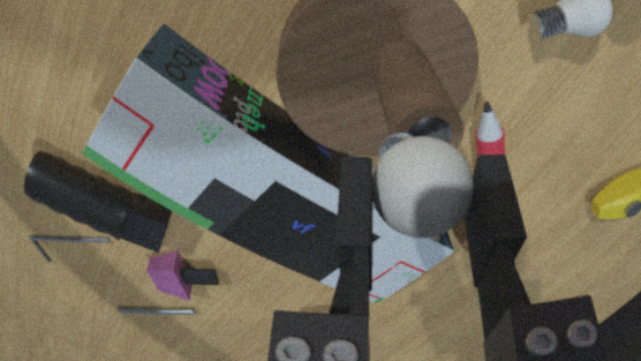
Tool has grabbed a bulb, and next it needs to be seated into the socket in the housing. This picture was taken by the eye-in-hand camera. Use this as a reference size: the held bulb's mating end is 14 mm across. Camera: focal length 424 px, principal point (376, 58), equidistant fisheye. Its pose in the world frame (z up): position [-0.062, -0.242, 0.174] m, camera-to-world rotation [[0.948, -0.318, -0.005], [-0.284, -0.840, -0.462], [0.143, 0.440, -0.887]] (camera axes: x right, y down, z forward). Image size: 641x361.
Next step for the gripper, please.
Swing the bulb's tail end 7° left and 21° farther from the camera, pivoting on its leading end. Shift the bulb 10.3 mm right. Then slide it straight in.

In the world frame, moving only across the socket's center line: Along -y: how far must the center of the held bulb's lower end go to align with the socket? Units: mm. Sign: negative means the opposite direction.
-0.2

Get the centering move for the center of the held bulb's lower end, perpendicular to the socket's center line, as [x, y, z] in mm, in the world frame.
[10.3, 0.2, 0.0]

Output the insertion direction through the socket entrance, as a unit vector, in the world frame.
[0.00, 0.00, -1.00]

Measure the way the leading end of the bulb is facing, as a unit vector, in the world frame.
[-0.11, -0.35, -0.93]

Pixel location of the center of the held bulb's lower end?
(399, 152)

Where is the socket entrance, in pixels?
(429, 136)

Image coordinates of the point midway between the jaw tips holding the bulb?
(421, 187)

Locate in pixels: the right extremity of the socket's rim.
(451, 128)

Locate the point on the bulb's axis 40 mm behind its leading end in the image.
(432, 203)

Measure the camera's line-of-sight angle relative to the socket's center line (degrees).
40°

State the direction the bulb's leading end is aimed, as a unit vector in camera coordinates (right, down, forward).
[-0.13, -0.08, 0.99]

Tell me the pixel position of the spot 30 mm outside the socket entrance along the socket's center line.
(456, 203)

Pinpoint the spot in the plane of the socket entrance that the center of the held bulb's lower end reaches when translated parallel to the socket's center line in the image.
(398, 147)

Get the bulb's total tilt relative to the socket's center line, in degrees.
22°
